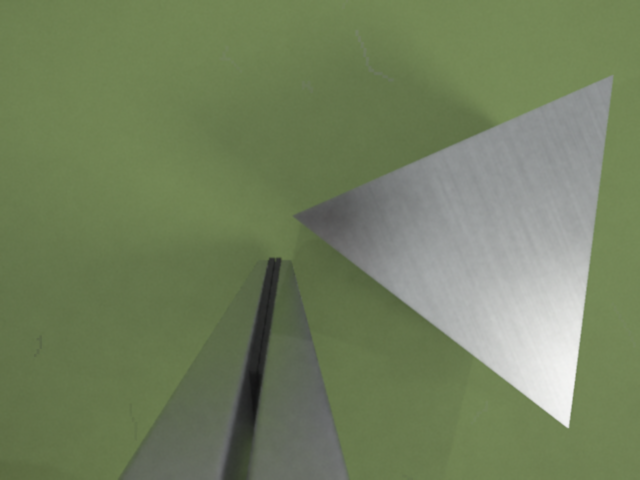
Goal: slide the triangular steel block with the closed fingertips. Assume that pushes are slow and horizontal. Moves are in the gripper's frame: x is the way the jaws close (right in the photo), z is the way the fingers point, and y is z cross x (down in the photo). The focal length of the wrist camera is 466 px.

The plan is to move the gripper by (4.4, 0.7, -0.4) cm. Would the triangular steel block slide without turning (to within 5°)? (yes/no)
no

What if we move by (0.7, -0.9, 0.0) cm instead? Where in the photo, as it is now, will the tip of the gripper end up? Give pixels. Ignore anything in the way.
(306, 254)

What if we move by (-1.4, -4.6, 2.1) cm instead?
(210, 54)

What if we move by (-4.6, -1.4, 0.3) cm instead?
(63, 228)
